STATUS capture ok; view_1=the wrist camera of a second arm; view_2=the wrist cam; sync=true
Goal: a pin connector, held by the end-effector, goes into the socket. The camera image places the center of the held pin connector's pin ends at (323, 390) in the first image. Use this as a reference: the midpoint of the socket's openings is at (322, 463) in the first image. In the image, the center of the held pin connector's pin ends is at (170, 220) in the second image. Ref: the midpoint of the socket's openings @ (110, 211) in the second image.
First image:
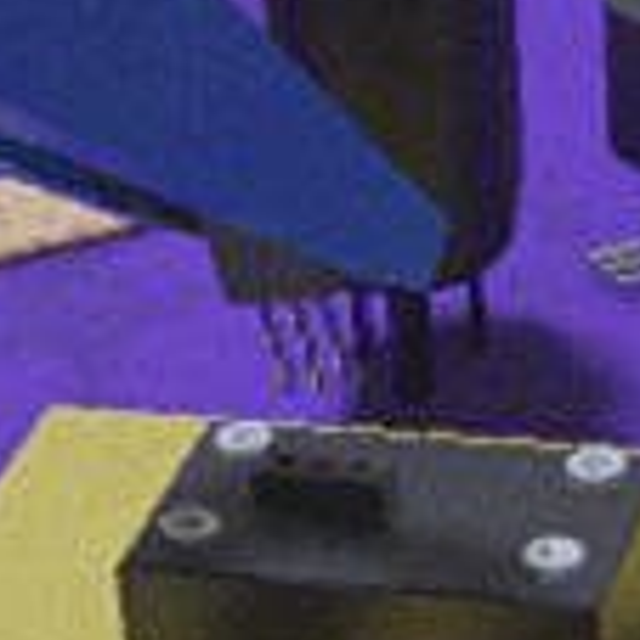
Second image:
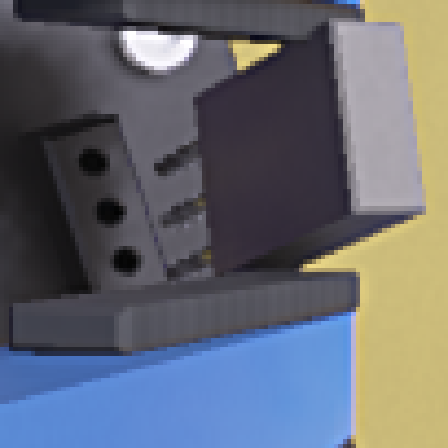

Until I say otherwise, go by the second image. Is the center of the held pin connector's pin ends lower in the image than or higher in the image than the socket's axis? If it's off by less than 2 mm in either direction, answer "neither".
neither
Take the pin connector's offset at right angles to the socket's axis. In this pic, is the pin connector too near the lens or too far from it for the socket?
Too far
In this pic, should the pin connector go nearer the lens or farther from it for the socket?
Nearer
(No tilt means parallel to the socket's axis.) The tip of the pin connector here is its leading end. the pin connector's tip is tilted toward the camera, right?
no
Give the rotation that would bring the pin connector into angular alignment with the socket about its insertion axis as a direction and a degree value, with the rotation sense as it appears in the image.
anticlockwise 19 deg
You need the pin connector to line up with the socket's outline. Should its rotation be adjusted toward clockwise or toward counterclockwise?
It should be adjusted toward counterclockwise.
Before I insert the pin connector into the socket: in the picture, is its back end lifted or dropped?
Lifted
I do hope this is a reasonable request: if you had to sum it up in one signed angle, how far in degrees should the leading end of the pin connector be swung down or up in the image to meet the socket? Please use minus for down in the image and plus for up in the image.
+15°
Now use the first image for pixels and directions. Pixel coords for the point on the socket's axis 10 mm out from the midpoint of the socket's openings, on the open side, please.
(313, 362)
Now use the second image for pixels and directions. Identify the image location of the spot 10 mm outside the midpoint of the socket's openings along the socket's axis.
(181, 218)
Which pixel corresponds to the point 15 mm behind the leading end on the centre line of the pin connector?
(280, 165)
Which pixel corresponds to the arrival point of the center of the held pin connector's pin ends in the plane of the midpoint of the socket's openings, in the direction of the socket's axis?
(121, 216)
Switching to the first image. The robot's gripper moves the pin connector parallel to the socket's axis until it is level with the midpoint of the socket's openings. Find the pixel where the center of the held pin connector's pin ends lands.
(329, 460)
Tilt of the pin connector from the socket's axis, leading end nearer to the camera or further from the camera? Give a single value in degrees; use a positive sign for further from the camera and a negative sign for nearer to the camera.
-10
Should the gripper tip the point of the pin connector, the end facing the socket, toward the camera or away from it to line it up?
Away from it
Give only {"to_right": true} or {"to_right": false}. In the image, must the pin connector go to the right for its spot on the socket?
{"to_right": false}
